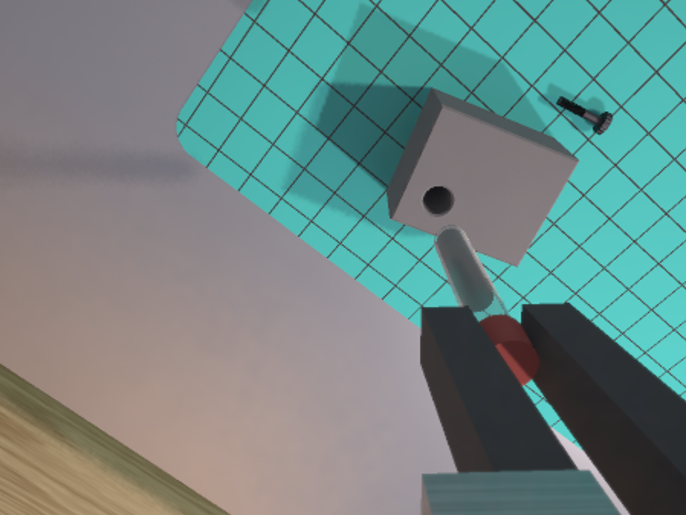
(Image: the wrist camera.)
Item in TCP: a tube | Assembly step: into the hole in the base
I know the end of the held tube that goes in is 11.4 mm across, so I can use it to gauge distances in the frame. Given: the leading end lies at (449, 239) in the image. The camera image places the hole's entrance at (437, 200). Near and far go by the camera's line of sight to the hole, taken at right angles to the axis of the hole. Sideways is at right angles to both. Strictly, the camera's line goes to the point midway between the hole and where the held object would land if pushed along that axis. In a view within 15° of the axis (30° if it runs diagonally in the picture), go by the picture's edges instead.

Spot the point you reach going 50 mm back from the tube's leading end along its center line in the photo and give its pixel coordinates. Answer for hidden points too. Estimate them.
(479, 302)

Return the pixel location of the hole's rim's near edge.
(433, 187)

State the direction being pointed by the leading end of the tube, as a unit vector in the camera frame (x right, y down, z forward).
[0.01, -0.48, 0.88]

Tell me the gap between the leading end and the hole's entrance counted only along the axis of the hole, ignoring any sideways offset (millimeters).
45 mm

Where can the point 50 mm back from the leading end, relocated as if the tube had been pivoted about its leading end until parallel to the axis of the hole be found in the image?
(471, 306)

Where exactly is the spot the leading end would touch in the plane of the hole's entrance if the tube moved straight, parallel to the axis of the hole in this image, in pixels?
(436, 199)

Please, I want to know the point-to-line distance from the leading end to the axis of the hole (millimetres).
1 mm
